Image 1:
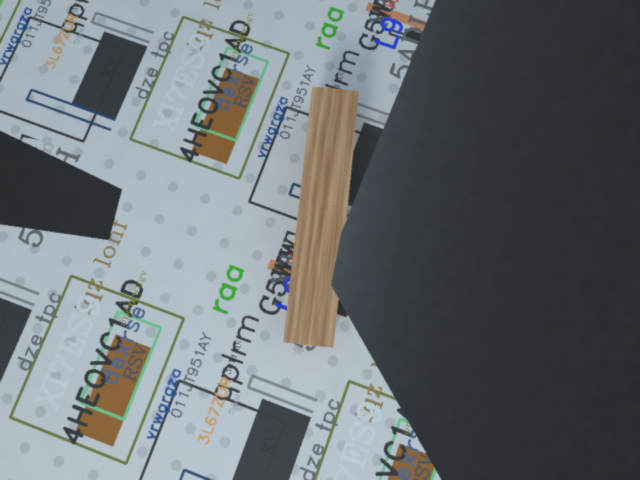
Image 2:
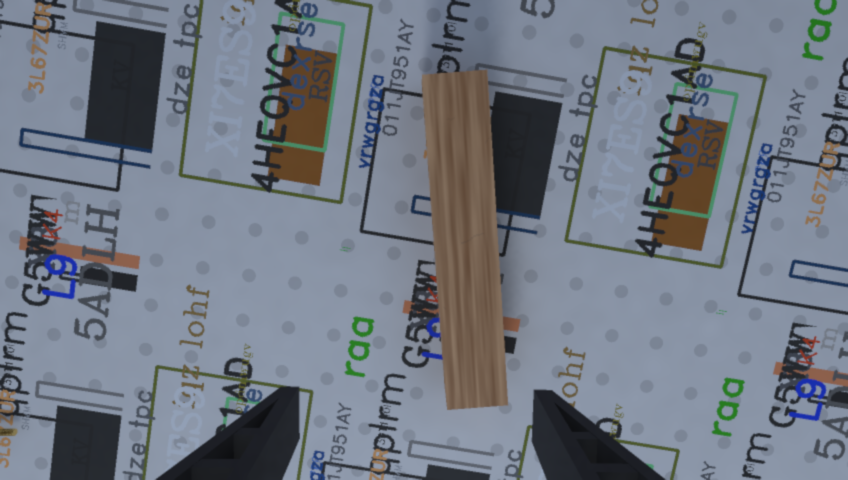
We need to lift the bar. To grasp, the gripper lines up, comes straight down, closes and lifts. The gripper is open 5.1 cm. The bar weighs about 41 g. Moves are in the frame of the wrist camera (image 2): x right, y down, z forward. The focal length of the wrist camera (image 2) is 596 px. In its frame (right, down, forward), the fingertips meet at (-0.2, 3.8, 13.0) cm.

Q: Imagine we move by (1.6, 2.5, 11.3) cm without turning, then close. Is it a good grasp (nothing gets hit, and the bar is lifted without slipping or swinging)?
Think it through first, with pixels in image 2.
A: Open fingertips: (396, 392) and (520, 394)
Their height above the table: 0.6 cm
Way in: clear.
The fingers overlap it by 1.8 cm from their tips.
Width at the pads: 2.3 cm
Once gripped, the pads press on it head-on.
Weight: about 41 g
Center of mass: (464, 241), 6.1 cm horizontally from the middle of where it's gripped
The pads can hold that.
Answer: Yes

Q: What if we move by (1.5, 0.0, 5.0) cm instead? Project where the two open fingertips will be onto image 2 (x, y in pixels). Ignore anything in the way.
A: (382, 364) and (550, 366)

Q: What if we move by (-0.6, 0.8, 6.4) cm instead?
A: (321, 381) and (477, 383)

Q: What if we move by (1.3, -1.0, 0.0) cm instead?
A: (357, 368) and (590, 371)

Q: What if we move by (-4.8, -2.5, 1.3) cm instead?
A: (112, 291) and (324, 294)

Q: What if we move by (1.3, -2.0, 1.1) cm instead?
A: (365, 315) and (580, 318)

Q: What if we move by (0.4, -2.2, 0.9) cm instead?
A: (325, 308) and (542, 311)

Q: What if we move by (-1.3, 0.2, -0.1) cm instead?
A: (238, 423) and (472, 426)
